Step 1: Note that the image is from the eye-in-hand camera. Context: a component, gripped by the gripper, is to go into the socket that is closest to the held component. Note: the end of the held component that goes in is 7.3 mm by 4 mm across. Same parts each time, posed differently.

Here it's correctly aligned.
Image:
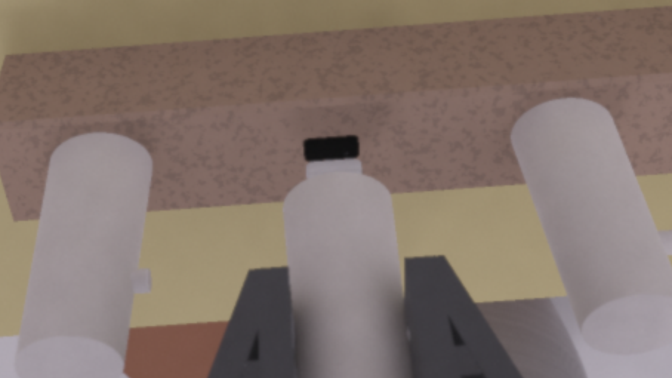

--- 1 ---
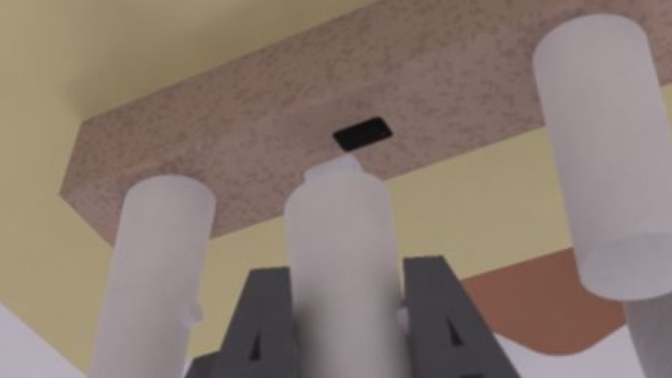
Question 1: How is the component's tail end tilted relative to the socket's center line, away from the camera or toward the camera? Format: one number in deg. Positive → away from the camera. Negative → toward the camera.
-4
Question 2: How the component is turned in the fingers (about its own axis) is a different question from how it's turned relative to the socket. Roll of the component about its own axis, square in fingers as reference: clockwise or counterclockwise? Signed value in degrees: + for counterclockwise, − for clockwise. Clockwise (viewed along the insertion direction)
23
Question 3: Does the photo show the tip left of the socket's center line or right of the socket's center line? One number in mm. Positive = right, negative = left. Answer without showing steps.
-3.7
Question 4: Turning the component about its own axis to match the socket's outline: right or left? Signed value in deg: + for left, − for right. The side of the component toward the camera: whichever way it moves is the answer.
4
